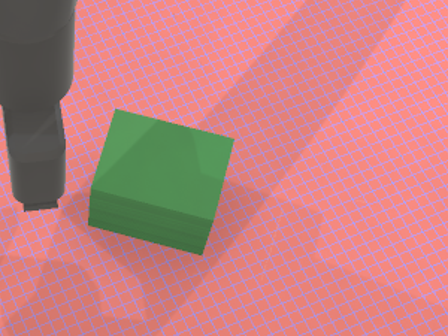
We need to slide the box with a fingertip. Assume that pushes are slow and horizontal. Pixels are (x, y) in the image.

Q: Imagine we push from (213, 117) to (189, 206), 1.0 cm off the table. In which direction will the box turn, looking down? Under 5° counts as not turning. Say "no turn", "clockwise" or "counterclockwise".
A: clockwise
